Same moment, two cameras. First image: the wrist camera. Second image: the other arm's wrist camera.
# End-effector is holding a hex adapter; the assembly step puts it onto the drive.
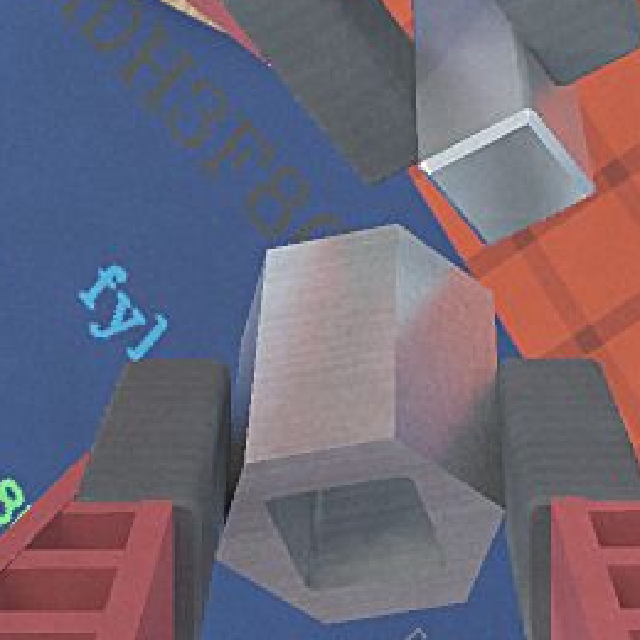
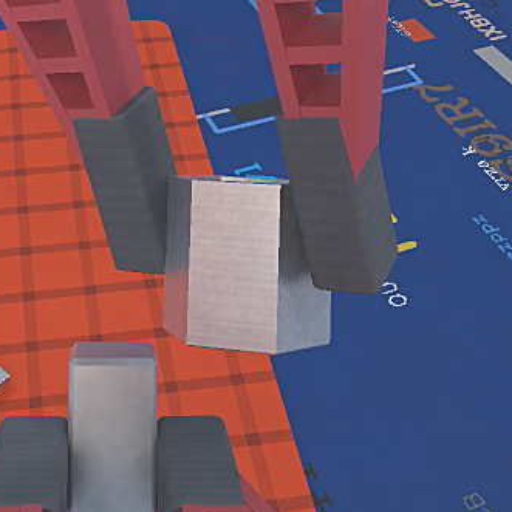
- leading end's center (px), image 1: (365, 314)
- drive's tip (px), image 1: (508, 185)
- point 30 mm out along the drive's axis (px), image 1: (540, 453)
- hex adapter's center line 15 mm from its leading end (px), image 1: (361, 444)
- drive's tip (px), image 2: (112, 349)
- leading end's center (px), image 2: (244, 336)
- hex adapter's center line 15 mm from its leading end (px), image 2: (246, 238)
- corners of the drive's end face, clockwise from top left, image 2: (77, 341), (148, 341), (151, 357), (74, 357)
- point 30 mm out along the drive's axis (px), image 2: (113, 146)
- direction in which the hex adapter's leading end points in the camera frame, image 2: [-0.04, 0.99, -0.10]
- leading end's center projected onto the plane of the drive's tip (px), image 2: (244, 340)
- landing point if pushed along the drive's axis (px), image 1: (365, 309)
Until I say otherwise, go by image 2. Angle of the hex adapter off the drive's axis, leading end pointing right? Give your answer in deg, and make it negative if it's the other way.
-2
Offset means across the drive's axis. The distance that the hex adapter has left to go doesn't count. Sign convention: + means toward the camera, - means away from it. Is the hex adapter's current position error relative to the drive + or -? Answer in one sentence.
The error is -.
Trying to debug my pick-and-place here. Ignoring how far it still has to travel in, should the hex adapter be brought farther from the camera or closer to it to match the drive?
Closer
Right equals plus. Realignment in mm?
-19.9 mm
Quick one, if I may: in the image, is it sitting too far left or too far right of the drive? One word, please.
right
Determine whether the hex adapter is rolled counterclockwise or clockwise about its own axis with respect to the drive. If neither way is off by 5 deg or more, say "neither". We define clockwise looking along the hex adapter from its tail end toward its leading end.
clockwise
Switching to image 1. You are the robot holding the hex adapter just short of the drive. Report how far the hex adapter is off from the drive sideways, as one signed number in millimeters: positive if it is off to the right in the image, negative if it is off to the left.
-14.6 mm
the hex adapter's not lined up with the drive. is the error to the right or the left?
to the left
